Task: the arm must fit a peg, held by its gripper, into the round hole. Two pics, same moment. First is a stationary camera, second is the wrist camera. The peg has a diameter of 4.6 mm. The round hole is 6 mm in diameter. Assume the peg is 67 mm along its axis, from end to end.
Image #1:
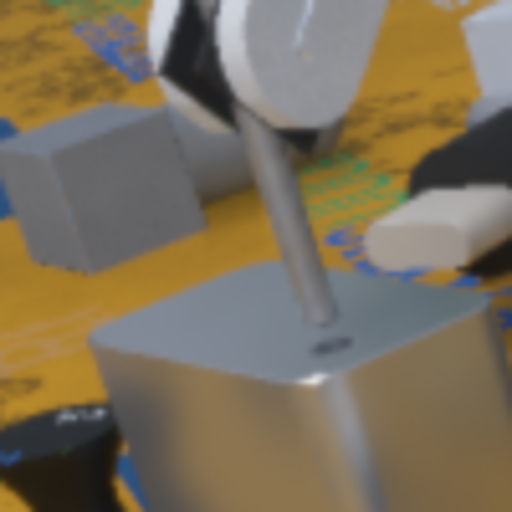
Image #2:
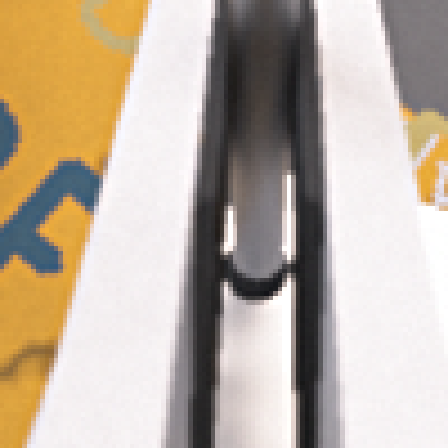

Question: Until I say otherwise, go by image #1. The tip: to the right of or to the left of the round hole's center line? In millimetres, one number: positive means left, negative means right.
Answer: +0.2
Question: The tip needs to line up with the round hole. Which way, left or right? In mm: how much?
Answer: right, 0.2 mm
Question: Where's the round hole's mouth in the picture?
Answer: [331, 346]
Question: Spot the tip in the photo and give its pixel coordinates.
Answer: [323, 324]
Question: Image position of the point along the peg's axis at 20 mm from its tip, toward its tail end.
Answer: [273, 170]
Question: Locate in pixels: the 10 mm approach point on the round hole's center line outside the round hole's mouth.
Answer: [307, 270]
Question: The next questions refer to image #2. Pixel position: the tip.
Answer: [258, 255]
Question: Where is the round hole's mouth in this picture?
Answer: [256, 268]
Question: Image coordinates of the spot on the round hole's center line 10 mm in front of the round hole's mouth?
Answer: [257, 226]
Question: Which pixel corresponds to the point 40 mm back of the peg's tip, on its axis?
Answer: [264, 45]
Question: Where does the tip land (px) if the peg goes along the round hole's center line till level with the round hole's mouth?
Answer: [258, 267]
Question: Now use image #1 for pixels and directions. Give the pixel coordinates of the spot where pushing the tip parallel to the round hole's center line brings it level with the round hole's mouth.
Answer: [330, 346]
